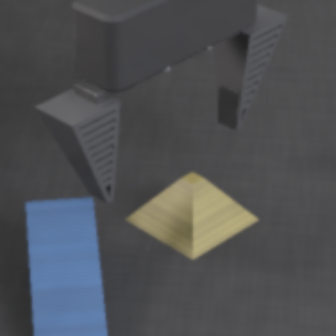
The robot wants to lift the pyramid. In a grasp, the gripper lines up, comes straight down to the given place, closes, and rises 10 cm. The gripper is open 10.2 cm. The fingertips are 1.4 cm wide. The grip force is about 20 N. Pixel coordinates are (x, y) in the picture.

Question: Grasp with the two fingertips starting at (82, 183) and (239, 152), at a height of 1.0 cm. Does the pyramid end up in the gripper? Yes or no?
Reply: No
